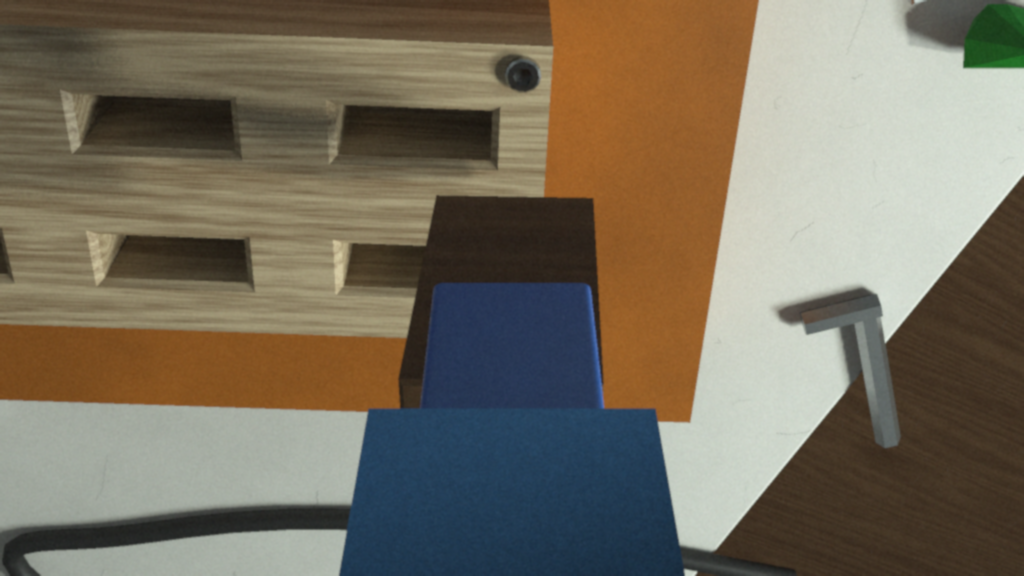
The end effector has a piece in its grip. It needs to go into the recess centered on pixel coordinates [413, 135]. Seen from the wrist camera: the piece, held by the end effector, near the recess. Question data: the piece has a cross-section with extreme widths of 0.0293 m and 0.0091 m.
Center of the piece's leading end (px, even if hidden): (514, 216)
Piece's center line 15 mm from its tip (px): (511, 256)
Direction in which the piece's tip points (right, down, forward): [0.04, -0.53, 0.85]
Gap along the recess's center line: 18.1 mm
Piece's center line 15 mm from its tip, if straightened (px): (514, 256)
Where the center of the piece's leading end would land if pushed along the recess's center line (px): (514, 173)

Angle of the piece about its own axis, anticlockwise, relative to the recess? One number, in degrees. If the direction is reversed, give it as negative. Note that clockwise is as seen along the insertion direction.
2

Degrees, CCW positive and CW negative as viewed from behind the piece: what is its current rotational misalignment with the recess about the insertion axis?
2°

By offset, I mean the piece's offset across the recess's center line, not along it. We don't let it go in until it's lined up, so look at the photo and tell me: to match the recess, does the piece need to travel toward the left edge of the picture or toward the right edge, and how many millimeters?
Toward the left edge, 20.8 mm

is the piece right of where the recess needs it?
yes

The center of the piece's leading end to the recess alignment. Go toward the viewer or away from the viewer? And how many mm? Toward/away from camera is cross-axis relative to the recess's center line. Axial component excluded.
6.3 mm toward

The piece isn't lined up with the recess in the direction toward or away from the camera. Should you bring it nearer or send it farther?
Nearer

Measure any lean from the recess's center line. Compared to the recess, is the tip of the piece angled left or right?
Right.
